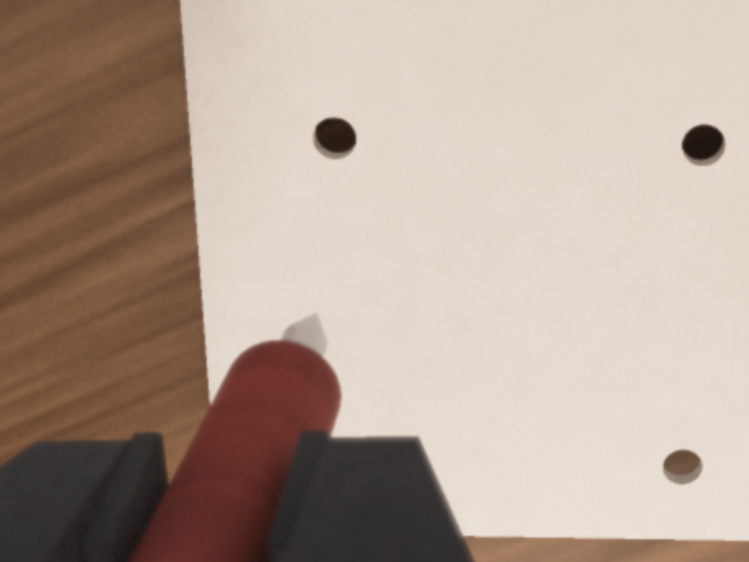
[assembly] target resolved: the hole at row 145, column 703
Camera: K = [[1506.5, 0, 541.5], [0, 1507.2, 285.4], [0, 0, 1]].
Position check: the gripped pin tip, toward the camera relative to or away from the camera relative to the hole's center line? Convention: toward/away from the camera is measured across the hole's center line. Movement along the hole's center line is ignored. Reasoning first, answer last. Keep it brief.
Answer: Tip at [315, 316], hole at [703, 145]
Gap along the axis ≈ 56.8 mm
Pushed straight in, it lands at [377, 128]
Its miss has a component of 18.2 px toward the camera
Scale that way ≈ 7.7 px/mm
Offset = 18.2 / 7.7 = 2.4 mm
Final answer: Toward
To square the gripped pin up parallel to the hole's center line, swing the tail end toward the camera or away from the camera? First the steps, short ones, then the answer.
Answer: Tip at [315, 316]
30 mm back along its center line: [247, 477]
If it were straight, that would be at [258, 489]
The difference has a component of 11.2 px toward the camera
At about 12.26 px/mm, that's 11.2 / 12.26 = 0.9 mm
Its tail end leans asin(0.9 / 30) = 2° that way, so its tip points away from the camera
Final answer: Away
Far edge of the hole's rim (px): [702, 166]
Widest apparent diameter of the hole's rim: 44 px
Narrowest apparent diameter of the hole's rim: 41 px
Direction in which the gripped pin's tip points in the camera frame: [0.02, -0.36, 0.93]
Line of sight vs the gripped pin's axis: 24°
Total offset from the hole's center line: 40.6 mm
